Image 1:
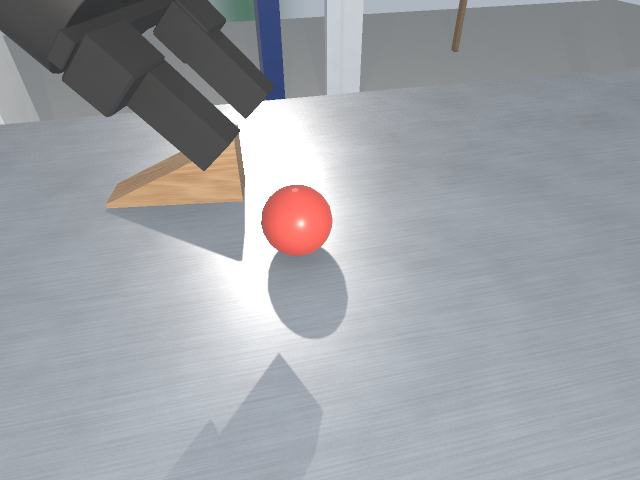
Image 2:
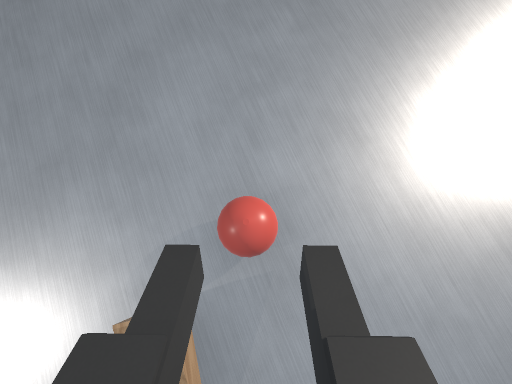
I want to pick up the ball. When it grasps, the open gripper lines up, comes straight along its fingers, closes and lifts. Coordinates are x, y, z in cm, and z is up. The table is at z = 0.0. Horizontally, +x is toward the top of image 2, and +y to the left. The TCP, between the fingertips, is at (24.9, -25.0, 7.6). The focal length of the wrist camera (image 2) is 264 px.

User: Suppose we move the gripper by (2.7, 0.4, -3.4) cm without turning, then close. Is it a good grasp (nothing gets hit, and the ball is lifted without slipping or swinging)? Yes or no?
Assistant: No

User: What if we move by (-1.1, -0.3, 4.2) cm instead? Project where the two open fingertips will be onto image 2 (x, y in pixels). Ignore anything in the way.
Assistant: (175, 303) and (337, 305)
